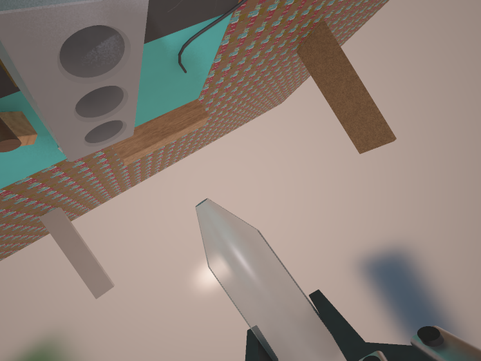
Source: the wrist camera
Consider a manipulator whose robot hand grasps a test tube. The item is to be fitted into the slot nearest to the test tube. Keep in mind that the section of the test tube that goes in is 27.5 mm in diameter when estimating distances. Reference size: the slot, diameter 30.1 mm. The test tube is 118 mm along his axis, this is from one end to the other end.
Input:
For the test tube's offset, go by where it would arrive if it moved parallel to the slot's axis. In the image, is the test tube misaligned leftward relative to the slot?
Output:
No

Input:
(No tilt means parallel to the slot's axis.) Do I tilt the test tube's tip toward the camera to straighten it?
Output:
Yes.

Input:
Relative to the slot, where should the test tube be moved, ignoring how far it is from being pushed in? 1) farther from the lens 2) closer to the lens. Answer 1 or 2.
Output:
1

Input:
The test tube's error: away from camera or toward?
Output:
Toward the camera.
